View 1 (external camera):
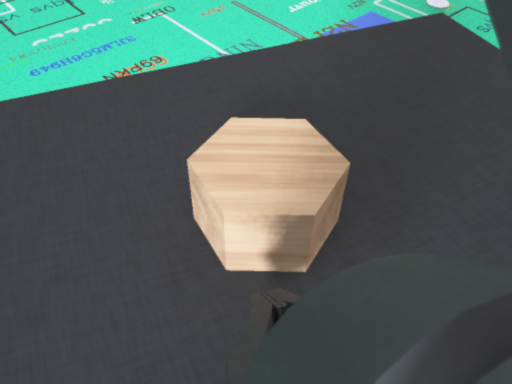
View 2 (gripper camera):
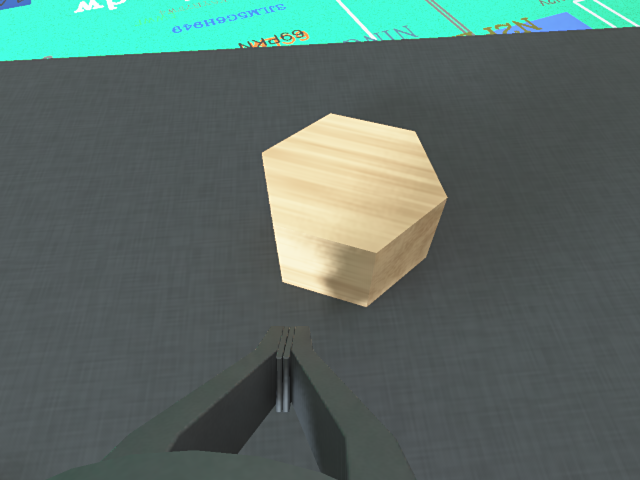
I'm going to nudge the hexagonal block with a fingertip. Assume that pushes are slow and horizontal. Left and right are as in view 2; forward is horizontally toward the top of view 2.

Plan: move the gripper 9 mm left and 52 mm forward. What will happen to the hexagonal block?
It slides, and turns clockwise by about 20° (seen from above).

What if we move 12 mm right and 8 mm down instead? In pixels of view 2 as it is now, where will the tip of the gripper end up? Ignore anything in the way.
[327, 358]

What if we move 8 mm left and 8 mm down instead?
[267, 357]
